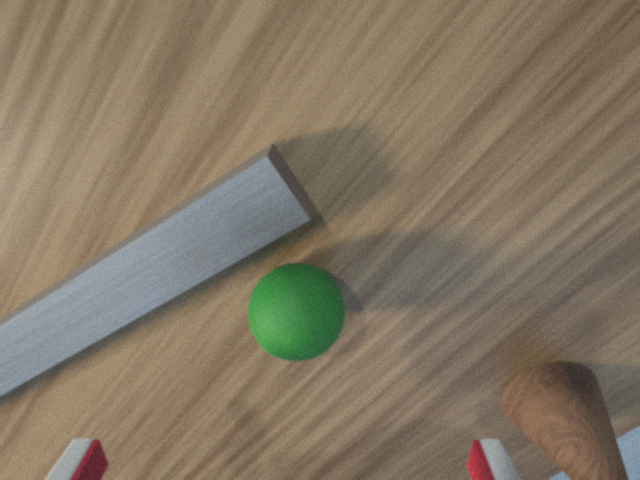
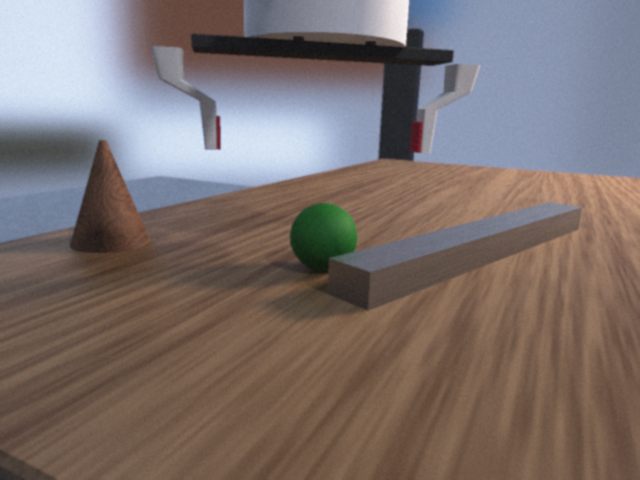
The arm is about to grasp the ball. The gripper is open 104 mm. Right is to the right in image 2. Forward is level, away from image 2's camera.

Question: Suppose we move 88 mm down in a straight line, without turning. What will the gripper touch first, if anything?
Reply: The table
